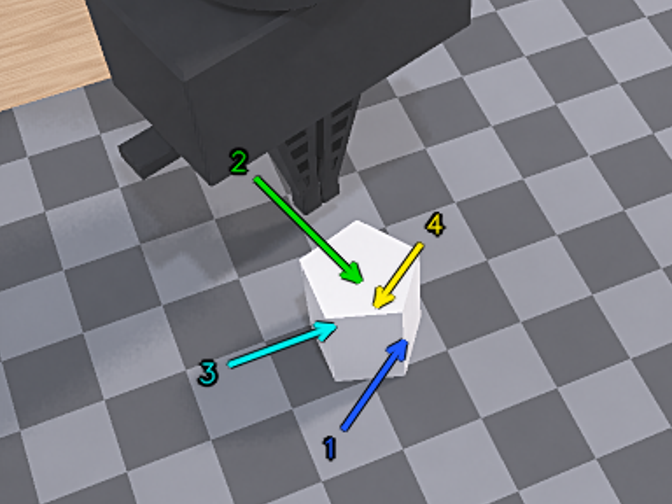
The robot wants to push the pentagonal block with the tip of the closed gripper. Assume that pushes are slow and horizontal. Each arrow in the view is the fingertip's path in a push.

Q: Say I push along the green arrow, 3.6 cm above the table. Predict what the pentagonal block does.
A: It slides along with almost no turn.
